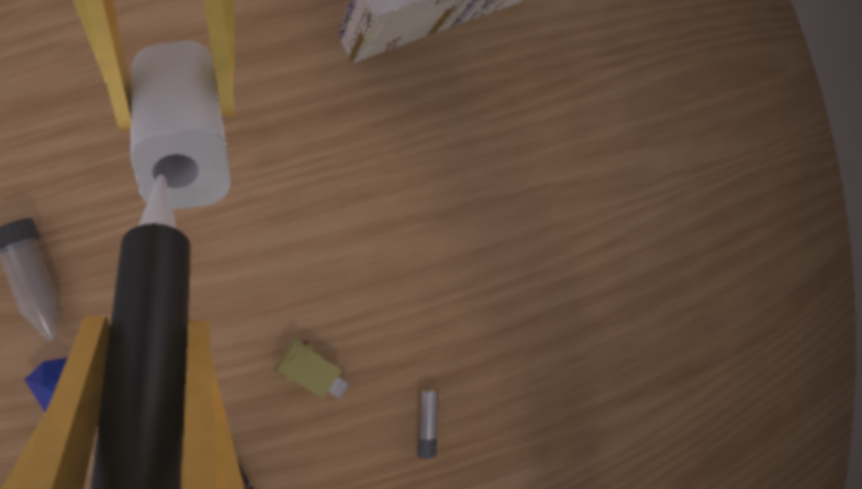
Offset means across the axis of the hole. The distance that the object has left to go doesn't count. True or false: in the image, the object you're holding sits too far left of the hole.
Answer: True

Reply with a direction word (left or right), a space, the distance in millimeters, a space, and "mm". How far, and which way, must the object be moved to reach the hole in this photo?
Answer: right 3.9 mm

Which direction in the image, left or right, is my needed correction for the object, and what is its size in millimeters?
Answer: Right, 3.9 mm

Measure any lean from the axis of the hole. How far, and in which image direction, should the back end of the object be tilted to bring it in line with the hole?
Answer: 5° to the right

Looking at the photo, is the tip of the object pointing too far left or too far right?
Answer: It's pointing too far right.
